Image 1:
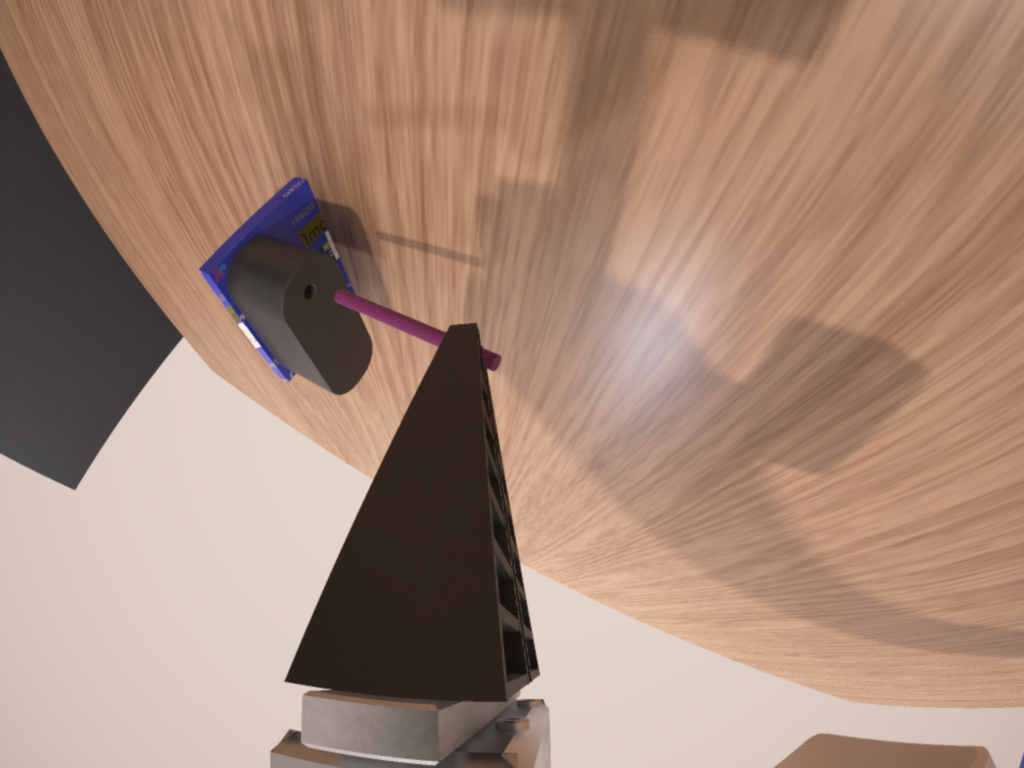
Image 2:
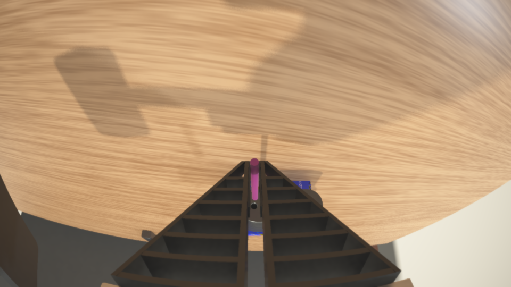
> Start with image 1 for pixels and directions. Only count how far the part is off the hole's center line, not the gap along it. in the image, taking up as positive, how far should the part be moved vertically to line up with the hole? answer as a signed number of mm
-2.2 mm
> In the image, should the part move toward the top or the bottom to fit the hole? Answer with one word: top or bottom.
bottom
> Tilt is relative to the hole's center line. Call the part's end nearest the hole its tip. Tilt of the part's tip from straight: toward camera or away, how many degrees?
Away, 5°
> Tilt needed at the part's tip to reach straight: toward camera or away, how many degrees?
Toward, 5°
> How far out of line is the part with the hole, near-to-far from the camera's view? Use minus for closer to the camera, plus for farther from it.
+1.2 mm
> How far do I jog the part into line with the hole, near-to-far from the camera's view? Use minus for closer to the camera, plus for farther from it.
-1.2 mm
